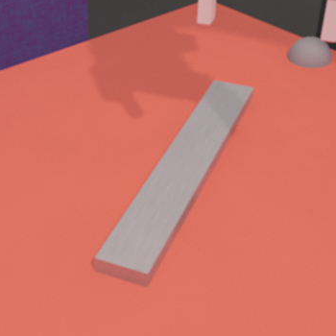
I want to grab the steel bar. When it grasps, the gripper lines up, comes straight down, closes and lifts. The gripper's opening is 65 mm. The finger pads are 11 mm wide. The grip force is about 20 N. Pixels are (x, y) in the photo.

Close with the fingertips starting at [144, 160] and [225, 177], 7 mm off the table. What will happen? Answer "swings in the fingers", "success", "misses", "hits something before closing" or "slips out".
success
